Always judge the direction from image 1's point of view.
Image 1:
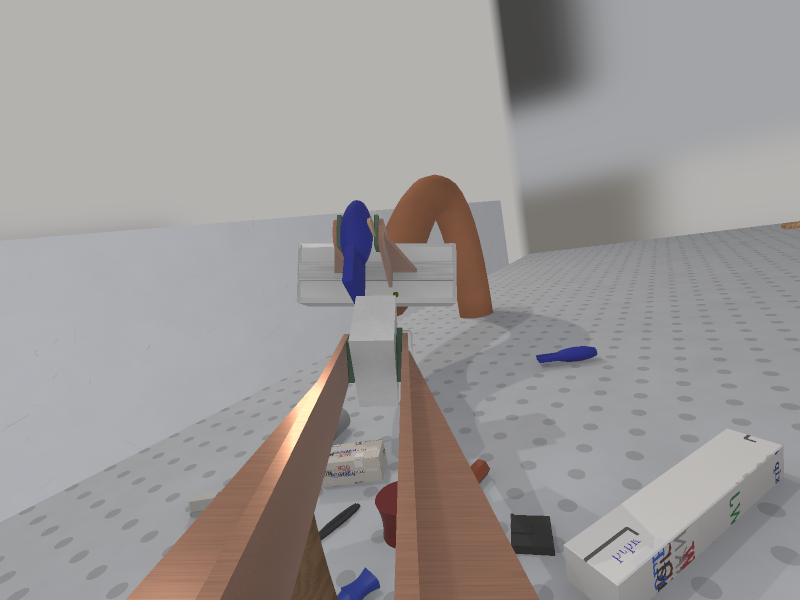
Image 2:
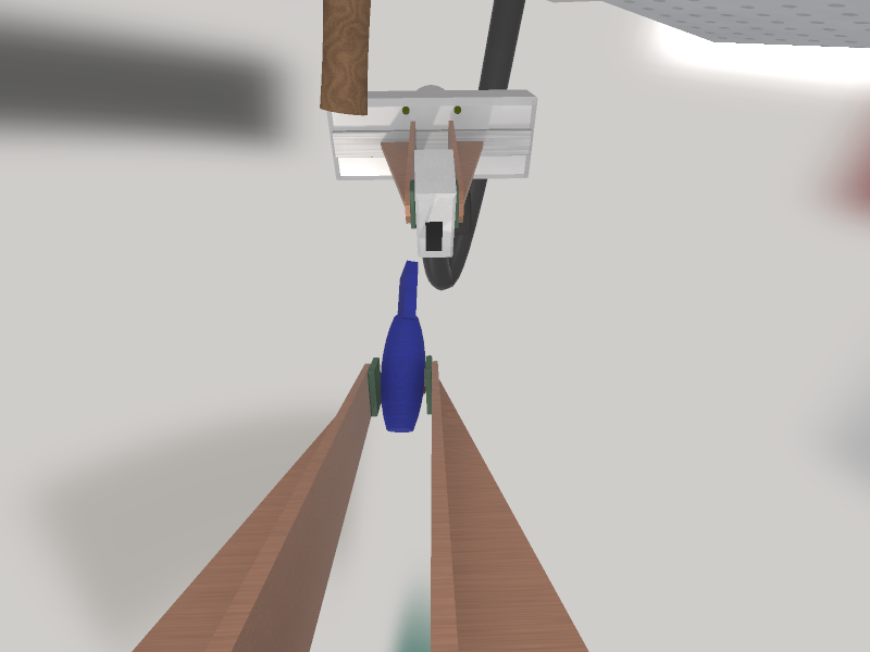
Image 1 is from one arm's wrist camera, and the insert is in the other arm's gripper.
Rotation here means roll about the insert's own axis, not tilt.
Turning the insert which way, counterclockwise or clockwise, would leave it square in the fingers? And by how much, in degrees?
Clockwise, 15°
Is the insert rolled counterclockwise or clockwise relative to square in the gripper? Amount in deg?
Counterclockwise, 15°
